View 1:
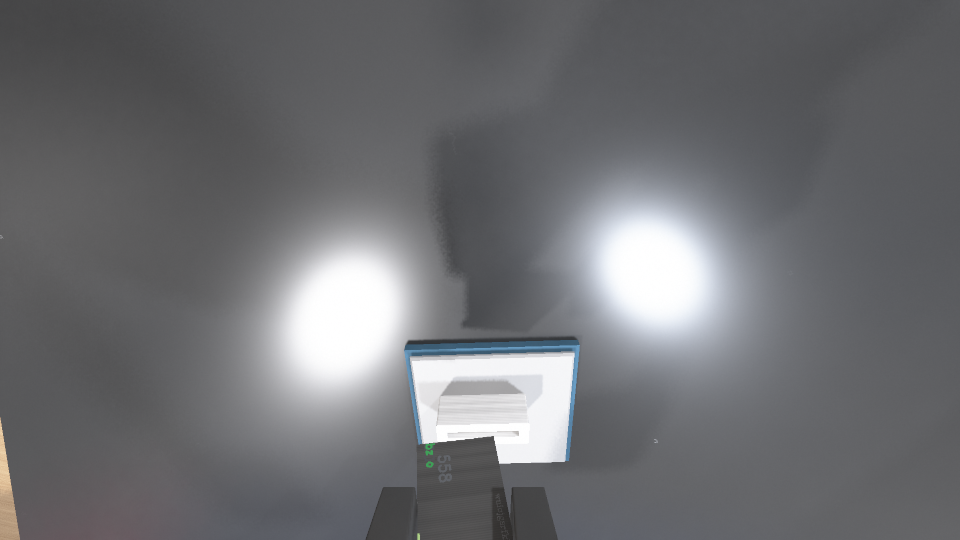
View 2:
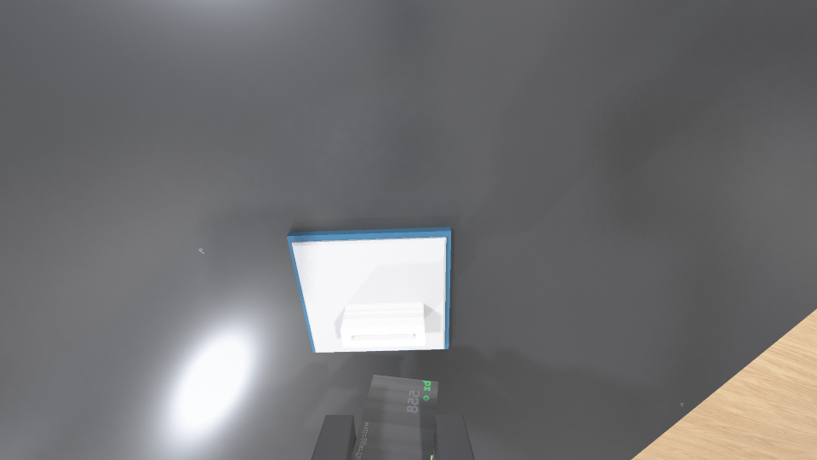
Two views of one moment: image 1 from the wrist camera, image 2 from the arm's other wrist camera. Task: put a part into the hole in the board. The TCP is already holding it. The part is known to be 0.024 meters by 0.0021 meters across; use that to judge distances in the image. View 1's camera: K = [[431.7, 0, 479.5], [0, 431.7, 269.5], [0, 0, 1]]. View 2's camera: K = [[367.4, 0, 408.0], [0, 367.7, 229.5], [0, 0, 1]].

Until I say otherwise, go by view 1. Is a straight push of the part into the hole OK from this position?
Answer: Not yet. Tilt the part's tail end 8° to the left, pivoting on its leading end. Twist it 2° anticlockwise, as seen from its tail end. Move the part 8.9 mm to the right and 9.8 mm further from the camera. Then push it straight in.
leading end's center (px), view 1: (455, 442)
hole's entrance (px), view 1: (483, 434)
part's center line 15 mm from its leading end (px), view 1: (460, 486)
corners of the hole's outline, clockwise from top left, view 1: (446, 432), (519, 430), (518, 436), (447, 438)
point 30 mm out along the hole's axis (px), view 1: (483, 520)
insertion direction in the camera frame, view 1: [0.00, -0.48, 0.88]
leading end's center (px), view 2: (405, 379)
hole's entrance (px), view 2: (383, 337)
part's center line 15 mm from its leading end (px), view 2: (399, 416)
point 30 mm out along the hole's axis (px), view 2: (377, 408)
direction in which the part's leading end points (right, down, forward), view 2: [0.13, -0.46, 0.88]
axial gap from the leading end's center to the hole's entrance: 11.4 mm
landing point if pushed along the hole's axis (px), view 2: (405, 355)
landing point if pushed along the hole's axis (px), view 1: (457, 413)

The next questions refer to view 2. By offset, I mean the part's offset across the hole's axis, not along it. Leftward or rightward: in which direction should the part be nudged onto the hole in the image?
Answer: Leftward

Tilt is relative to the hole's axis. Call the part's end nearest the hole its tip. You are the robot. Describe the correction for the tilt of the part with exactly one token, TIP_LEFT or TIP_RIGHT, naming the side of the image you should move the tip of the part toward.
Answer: TIP_LEFT

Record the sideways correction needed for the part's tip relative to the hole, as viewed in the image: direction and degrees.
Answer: Left, 8°
